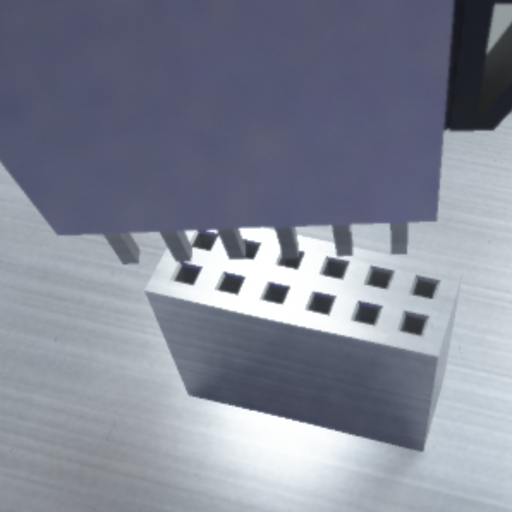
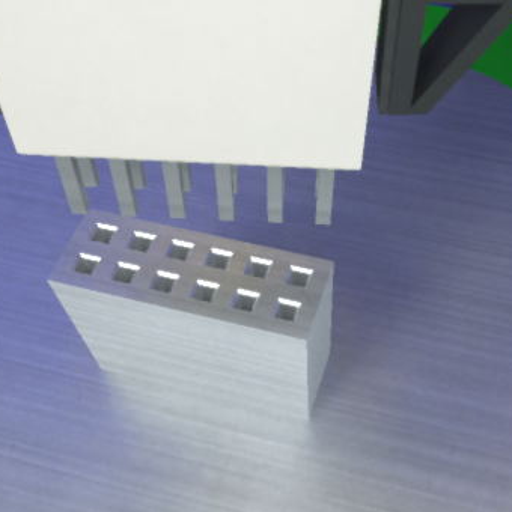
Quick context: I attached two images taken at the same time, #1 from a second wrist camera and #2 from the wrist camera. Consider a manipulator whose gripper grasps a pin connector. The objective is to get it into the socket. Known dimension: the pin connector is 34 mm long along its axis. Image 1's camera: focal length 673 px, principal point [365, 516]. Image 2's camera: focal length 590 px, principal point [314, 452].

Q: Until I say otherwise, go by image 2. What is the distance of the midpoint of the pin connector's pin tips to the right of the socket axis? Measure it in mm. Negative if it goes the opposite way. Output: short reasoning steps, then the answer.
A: Leading end at [205, 201], socket at [191, 270]
Gap along the axis ≈ 8.7 mm
Pushed straight in, it lands at [217, 258]
Its miss has a component of 28.4 px to the right
Scale that way ≈ 8.31 px/mm
Offset = 28.4 / 8.31 = 3.4 mm
Final answer: 3.4

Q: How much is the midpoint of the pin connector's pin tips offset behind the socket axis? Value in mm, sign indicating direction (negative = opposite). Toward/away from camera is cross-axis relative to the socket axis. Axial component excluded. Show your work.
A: Image 2: leading end at [205, 201], socket at [191, 270]
Image 1: leading end at [264, 228], socket at [305, 280]
Let g be the gap along the axis, d the offset away from image 2's camera, and s the offset to the right in image 2
s ≈ 3.4 mm
In image 2 it looks 6.6 mm out along the axis: 0.68 g + 0.74 d - 0.02 s = 6.6
In image 1 it looks 4.9 mm out along the axis: 0.69 g - 0.72 d - 0.1 s = 4.9
Solving: g = 8.7 mm, d = 1.0 mm
Final answer: 1.0

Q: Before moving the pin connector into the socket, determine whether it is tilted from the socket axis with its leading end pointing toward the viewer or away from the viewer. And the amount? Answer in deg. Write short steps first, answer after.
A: Leading end at [205, 201]
10 mm back along its center line: [194, 103]
If it were straight, that would be at [187, 115]
The difference has a component of 12.1 px away from the viewer
At about 7.2 px/mm, that's 12.1 / 7.2 = 1.7 mm
Its tail end leans asin(1.7 / 10) = 10° that way, so its leading end points toward the viewer
Final answer: 10 deg toward

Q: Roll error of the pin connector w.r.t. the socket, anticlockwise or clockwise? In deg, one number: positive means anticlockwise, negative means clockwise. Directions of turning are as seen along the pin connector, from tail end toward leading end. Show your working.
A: Across its leading end, its midline runs from [79, 195] to [329, 206]
Matched to the socket, that would run from [91, 177] to [325, 226]
So it's rolled about 16° anticlockwise
Final answer: 16
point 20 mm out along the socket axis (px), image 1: [284, 99]
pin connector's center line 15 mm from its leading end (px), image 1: [224, 96]
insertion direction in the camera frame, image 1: [0.00, 0.41, 0.91]
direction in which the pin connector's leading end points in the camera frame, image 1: [0.05, 0.23, 0.97]
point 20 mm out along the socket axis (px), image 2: [148, 116]
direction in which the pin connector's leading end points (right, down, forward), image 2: [-0.05, 0.57, 0.82]
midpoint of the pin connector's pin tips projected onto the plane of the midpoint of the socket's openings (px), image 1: [276, 293]
